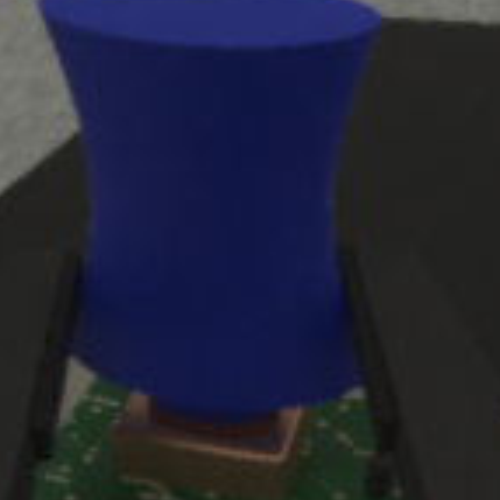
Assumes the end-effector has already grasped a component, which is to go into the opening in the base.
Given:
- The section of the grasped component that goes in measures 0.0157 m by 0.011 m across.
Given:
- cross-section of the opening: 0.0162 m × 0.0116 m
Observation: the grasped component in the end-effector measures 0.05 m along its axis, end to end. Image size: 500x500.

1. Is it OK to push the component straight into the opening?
Yes. It's lined up and straight, so guide it straight in.
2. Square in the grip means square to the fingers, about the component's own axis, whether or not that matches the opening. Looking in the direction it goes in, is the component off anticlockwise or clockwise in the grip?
clockwise
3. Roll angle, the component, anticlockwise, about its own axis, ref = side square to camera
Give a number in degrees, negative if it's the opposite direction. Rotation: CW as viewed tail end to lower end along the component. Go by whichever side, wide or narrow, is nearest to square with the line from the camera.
-17.7
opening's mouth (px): (214, 406)
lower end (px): (213, 395)
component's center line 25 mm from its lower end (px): (208, 224)
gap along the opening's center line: 2.0 mm
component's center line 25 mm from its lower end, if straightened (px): (207, 223)
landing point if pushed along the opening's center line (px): (213, 407)
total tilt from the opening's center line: 0.4°
